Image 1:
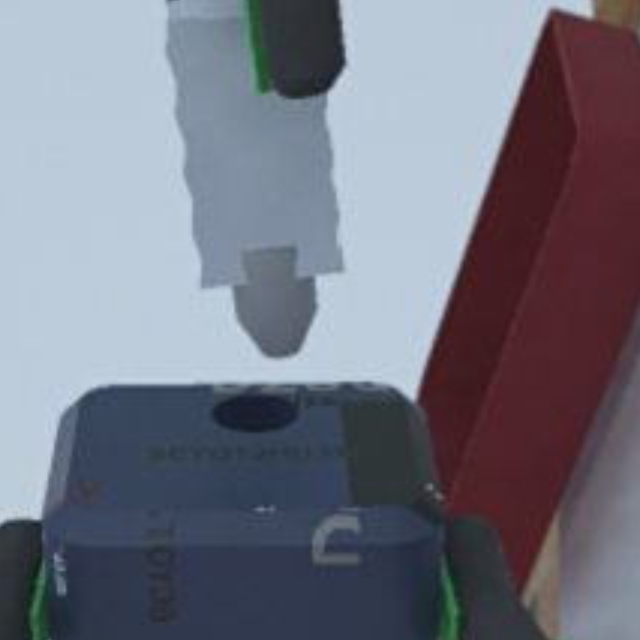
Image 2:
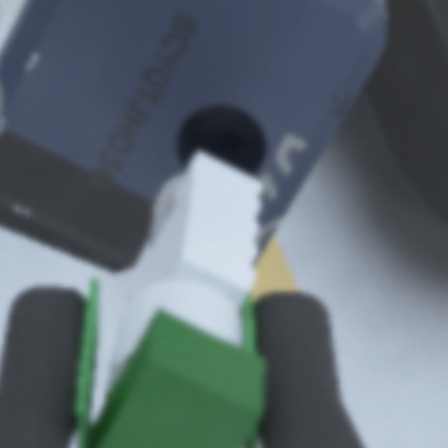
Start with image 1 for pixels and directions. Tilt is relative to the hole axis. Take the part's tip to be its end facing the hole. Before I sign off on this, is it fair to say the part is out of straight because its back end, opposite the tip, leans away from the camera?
No

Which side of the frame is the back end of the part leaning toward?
Left

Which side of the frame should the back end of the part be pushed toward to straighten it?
Right

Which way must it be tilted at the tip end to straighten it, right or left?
left

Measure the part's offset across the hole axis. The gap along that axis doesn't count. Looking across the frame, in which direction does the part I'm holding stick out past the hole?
To the right.
